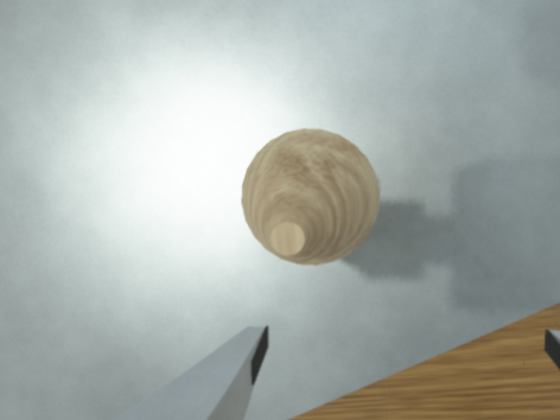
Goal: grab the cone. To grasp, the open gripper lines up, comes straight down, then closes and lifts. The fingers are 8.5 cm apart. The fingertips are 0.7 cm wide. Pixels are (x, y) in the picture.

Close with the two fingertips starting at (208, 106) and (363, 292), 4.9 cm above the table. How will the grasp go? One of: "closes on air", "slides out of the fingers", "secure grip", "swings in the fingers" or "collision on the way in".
secure grip
